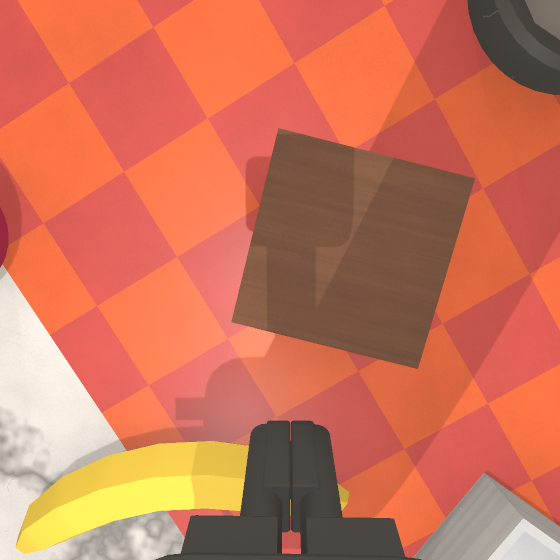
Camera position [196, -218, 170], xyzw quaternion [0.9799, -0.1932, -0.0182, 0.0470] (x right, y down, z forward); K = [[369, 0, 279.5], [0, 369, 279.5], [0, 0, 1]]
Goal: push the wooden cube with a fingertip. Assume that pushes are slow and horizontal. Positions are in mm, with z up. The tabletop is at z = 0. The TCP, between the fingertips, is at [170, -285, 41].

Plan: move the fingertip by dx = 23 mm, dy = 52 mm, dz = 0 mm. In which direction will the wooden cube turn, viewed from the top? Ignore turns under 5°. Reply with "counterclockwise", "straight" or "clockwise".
clockwise

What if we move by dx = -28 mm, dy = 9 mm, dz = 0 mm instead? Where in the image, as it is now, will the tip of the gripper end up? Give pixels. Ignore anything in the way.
[210, 447]
